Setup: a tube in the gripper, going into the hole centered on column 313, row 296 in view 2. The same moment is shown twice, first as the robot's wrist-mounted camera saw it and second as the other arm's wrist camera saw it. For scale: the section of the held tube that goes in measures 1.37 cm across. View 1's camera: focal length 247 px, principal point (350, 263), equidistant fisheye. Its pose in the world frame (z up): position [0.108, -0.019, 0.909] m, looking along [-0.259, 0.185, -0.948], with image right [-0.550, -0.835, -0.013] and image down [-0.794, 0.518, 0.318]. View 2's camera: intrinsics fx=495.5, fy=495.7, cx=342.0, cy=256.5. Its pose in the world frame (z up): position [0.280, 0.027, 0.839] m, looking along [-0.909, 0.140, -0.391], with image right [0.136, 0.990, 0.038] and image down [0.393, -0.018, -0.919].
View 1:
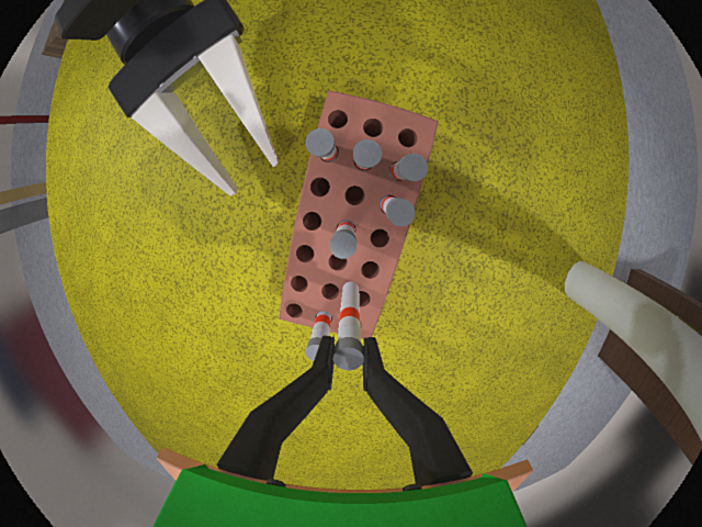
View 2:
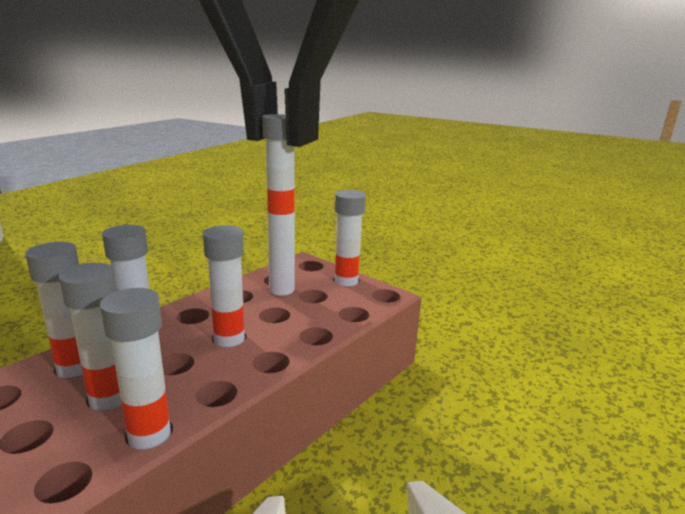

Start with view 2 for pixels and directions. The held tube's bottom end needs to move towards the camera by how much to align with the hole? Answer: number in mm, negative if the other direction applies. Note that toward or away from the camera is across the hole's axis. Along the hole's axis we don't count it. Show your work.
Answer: View 2: leading end at (281, 290), hole at (313, 296)
View 1: leading end at (350, 288), hole at (330, 291)
Let g be the gap along the axis, d the offset away from view 2's camera, and s the offset to the right in view 2
s ≈ -17.1 mm
In view 2 it looks 2.7 mm out along the axis: 0.89 g + 0.46 d + 0.02 s = 2.7
In view 1 it looks 16.7 mm across the axis (right is positive): 0.68 d - 0.73 s = 16.7
Solving: g = 0.2 mm, d = 6.2 mm
Final answer: 6.2

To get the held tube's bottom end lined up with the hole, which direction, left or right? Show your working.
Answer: Leading end at (281, 290), hole at (313, 296)
Gap along the axis ≈ 0.2 mm
Pushed straight in, it lands at (281, 291)
Its miss has a component of 31.5 px left
Scale that way ≈ 1.85 px/mm
Offset = 31.5 / 1.85 = 17.0 mm
Final answer: right
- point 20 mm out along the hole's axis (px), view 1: (328, 302)
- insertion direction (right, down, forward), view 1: [0.01, -0.32, 0.95]
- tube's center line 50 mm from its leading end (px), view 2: (280, 203)
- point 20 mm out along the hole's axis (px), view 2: (313, 262)
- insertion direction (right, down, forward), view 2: [-0.04, 0.92, 0.39]
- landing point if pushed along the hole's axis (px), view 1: (350, 288)
